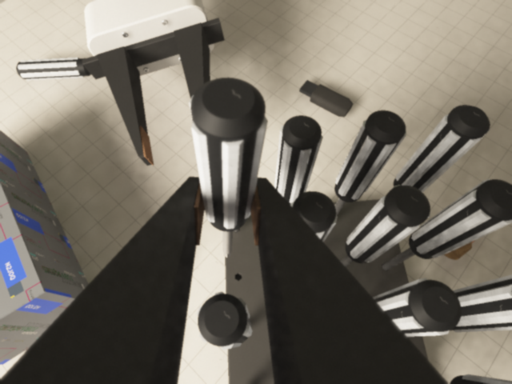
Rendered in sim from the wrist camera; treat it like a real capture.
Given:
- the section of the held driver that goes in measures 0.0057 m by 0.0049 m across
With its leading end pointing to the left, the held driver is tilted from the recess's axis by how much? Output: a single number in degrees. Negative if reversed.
5

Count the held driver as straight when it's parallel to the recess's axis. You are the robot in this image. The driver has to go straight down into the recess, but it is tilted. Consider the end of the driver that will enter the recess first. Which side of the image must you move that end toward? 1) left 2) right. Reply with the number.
2

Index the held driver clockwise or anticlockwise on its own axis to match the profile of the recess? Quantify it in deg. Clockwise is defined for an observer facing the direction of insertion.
Hard to tell from this view: probably between 13° clockwise and 21° anticlockwise. A closer look or another angle would help.

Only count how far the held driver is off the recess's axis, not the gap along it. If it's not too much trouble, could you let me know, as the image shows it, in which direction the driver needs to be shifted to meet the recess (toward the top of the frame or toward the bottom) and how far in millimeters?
Toward the bottom of the frame, 4.3 mm

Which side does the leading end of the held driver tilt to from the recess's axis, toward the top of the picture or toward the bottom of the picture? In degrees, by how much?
0°

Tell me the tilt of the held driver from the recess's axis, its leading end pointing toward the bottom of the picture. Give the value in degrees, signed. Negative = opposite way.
0

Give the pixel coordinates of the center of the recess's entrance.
(238, 276)

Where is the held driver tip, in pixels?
(227, 253)

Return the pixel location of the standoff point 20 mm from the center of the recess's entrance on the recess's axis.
(236, 271)

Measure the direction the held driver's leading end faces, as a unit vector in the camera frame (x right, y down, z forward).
[-0.07, 0.41, 0.91]

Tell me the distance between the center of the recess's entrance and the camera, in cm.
27.2 cm

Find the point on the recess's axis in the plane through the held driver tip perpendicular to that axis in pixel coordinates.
(233, 260)

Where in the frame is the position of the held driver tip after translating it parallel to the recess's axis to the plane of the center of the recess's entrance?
(233, 271)

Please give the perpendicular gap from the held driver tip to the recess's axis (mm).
5.8 mm
